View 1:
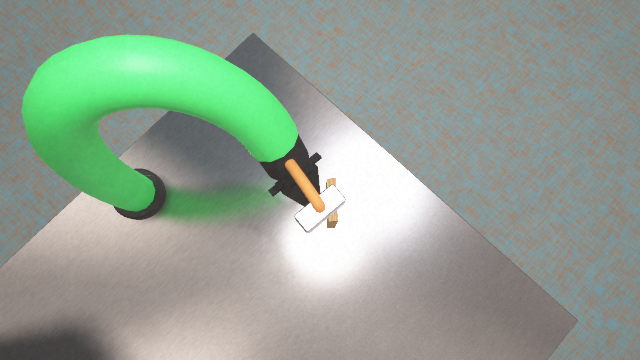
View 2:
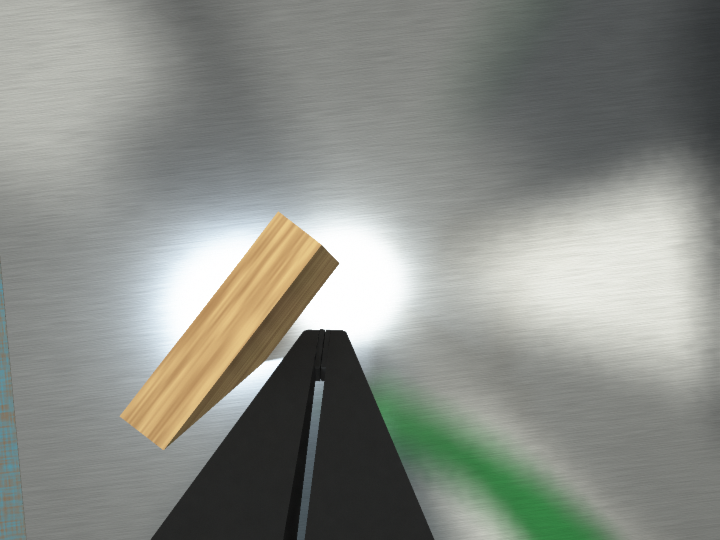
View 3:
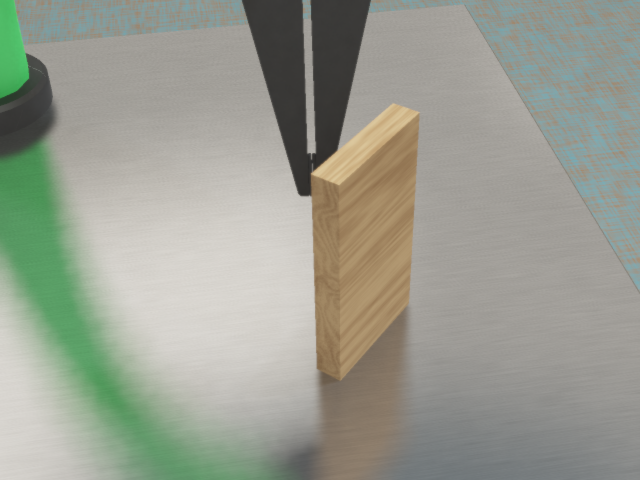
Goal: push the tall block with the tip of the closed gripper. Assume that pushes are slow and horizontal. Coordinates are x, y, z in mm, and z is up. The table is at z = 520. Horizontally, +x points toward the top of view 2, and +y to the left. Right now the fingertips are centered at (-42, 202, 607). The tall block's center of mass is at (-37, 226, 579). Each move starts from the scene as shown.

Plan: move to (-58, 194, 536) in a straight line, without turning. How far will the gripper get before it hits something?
All the way

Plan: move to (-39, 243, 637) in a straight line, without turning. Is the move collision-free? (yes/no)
no

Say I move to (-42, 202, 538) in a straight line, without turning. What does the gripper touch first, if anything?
Nothing

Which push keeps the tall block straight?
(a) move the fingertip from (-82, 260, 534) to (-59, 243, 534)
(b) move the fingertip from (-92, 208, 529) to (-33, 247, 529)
(a)

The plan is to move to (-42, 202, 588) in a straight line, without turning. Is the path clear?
Yes
